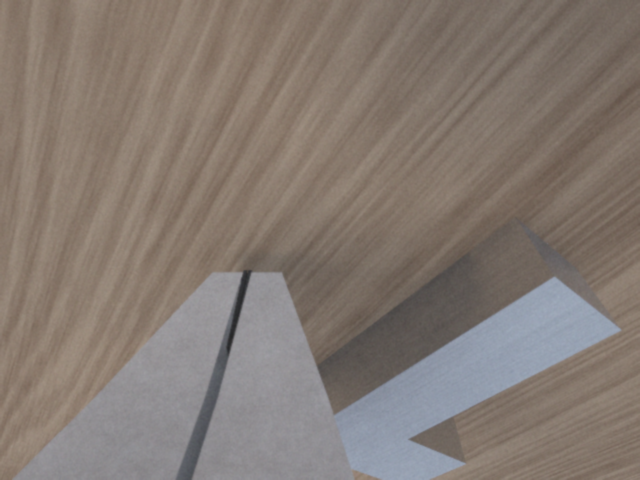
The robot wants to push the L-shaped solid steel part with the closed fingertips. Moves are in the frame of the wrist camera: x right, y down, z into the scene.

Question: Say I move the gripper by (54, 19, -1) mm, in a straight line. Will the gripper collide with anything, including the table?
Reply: Yes.
